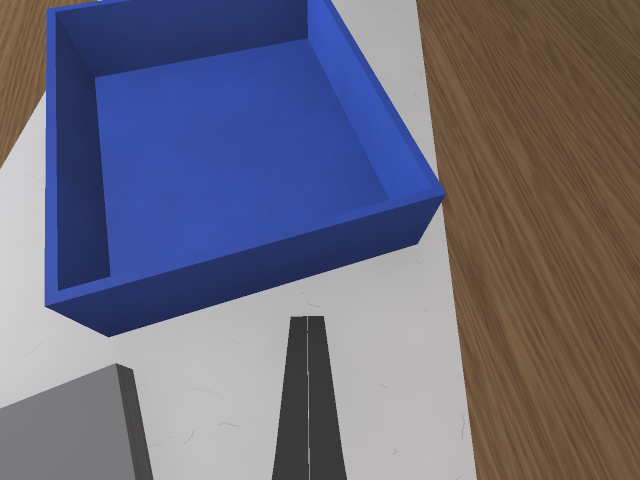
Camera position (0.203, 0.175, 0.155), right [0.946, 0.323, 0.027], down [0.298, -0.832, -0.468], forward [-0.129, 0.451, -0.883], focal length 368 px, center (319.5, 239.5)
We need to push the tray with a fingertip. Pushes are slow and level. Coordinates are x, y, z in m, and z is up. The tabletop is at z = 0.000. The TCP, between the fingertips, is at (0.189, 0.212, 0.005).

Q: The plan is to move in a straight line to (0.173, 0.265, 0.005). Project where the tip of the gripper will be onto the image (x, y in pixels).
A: (314, 212)

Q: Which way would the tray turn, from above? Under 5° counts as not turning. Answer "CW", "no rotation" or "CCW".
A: CCW
